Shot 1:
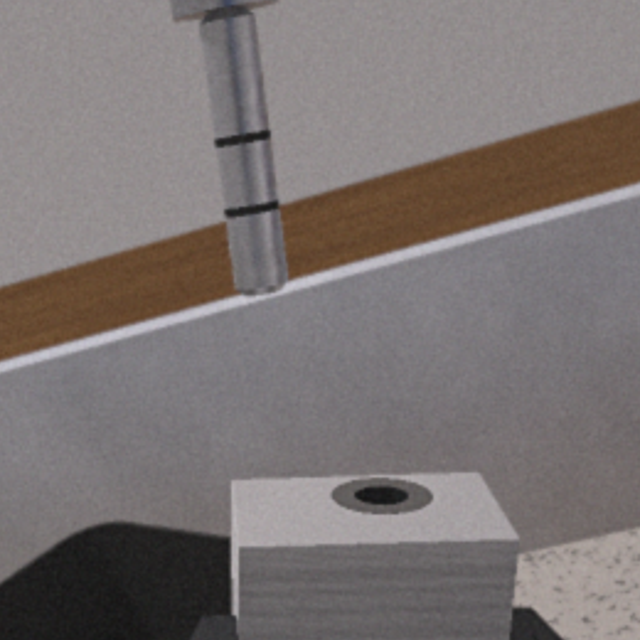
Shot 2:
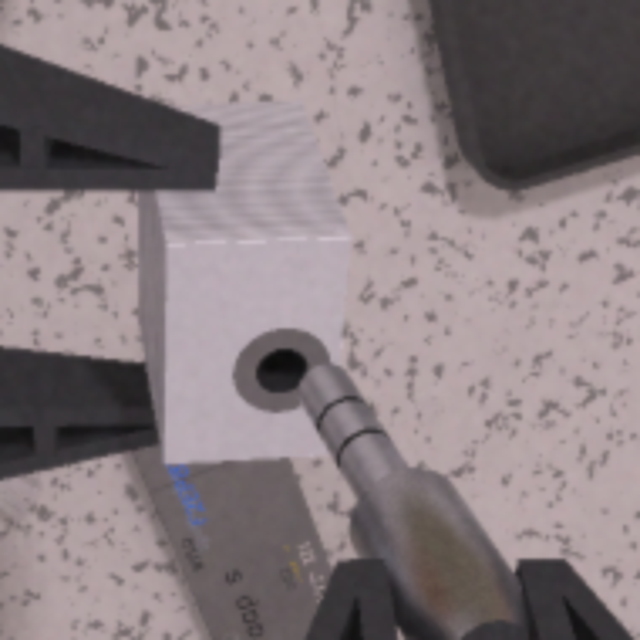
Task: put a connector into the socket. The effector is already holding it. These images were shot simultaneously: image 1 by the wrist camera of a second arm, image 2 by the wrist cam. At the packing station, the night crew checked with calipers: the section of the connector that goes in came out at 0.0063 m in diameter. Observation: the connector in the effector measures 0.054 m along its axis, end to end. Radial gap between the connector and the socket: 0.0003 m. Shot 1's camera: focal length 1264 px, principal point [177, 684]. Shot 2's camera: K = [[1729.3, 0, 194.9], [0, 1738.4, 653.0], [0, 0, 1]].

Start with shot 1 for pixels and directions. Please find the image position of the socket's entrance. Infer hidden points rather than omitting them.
[381, 495]
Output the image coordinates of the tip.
[262, 292]
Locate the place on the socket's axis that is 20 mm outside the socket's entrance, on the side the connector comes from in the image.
[389, 339]
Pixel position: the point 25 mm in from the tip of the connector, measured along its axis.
[232, 61]
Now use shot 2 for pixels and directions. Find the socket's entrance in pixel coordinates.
[282, 371]
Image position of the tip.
[322, 386]
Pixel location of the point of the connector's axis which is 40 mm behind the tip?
[438, 573]
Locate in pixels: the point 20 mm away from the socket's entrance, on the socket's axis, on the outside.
[307, 462]
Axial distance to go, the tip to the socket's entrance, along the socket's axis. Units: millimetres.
26 mm
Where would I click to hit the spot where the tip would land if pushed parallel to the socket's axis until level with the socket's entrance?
[286, 266]
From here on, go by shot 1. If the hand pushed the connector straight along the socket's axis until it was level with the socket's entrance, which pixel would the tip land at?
[262, 500]
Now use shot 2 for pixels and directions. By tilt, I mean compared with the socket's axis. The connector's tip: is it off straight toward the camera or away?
Away, by 5.5°.
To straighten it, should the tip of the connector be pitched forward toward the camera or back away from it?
The tip should be pitched forward toward the camera.
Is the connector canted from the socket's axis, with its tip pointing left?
yes
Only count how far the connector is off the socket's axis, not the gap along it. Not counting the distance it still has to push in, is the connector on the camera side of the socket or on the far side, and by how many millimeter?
On the camera side, 15 mm.
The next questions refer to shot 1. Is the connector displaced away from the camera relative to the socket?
No
